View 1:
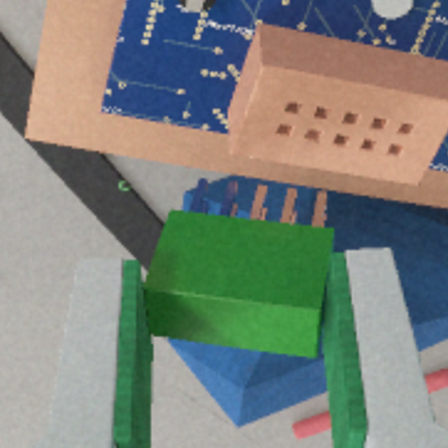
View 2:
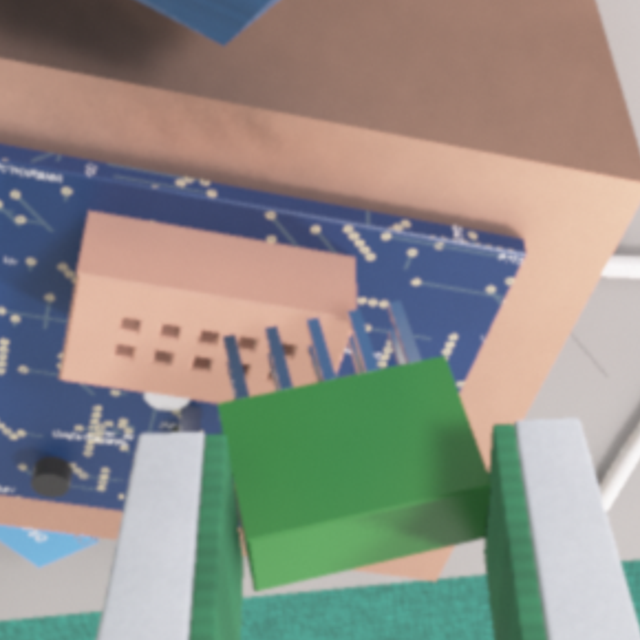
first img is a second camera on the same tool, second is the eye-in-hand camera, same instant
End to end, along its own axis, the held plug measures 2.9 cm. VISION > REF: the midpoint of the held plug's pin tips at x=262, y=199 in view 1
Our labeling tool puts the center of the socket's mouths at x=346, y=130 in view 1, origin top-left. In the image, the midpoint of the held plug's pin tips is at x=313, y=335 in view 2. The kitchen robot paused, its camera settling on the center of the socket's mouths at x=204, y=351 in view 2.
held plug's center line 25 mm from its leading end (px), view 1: x=235, y=307
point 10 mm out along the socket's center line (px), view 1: x=353, y=172
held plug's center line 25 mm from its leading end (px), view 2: x=363, y=511
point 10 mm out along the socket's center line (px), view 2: x=199, y=411
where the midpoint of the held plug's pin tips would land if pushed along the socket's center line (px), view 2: x=313, y=297
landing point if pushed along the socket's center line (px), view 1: x=260, y=173

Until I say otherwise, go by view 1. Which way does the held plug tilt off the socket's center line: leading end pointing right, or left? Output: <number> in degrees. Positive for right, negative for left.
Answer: +11.8

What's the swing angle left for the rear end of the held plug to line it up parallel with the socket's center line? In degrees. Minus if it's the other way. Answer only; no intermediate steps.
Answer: -11.8

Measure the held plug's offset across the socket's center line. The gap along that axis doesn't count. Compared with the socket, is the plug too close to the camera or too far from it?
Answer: Too far

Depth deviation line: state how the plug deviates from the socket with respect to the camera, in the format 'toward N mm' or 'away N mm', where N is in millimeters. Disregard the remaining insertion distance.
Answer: away 7.7 mm

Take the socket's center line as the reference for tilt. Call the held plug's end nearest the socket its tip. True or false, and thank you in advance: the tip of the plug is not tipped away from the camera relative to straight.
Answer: False

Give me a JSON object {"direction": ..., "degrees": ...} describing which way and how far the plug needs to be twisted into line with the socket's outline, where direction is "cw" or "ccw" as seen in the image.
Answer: {"direction": "cw", "degrees": 16.2}

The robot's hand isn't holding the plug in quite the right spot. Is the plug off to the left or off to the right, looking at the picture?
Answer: It's off to the left.

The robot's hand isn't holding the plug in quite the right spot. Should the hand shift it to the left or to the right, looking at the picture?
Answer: It should shift it to the right.
